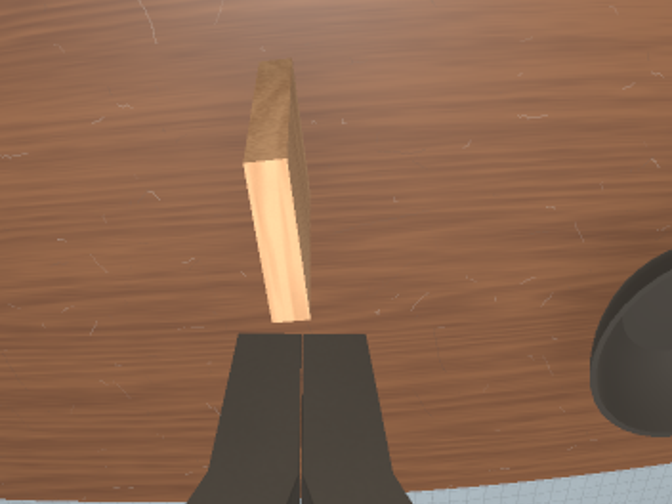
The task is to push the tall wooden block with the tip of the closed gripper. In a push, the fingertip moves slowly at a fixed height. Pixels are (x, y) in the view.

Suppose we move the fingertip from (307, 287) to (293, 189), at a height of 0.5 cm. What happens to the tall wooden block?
It slides along with almost no turn.

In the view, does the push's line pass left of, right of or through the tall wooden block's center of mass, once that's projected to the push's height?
Through it
